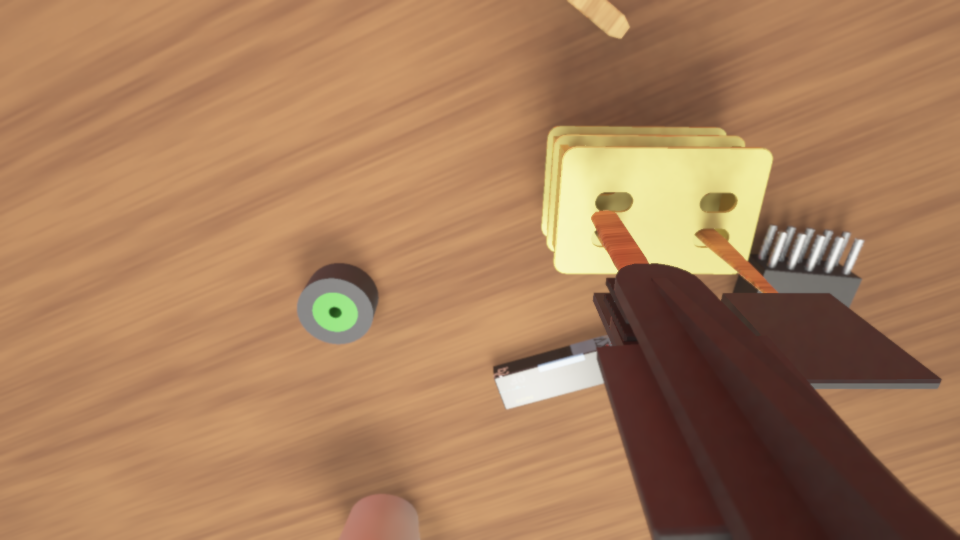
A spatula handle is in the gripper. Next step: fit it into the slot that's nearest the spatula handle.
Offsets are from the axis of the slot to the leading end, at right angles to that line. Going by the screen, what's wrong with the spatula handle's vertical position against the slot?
It's high
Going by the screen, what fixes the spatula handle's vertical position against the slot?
Bring it lower
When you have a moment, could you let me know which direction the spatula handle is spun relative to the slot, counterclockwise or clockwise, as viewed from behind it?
Counterclockwise
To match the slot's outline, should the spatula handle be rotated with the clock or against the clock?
with
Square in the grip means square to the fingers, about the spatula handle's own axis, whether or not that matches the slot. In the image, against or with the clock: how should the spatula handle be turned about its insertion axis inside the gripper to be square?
with the clock
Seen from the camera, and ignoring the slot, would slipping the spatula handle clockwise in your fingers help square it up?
Yes
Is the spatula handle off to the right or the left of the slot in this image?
The left
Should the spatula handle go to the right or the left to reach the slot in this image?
The right
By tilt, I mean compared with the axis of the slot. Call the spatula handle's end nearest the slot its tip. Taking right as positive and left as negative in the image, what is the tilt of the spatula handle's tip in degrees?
3°
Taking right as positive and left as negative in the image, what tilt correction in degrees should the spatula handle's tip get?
-3°
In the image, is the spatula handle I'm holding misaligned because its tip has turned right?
Yes
